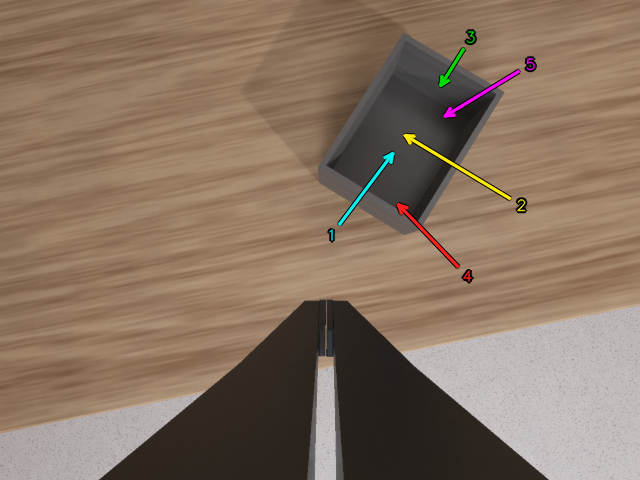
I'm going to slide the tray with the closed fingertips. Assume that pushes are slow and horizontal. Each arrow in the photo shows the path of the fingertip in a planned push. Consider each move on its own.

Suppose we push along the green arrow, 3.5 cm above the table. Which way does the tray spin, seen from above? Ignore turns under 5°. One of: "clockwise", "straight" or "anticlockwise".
straight

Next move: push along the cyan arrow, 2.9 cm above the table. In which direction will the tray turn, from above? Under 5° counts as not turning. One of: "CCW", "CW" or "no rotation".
no rotation

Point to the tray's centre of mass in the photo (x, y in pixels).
(402, 144)
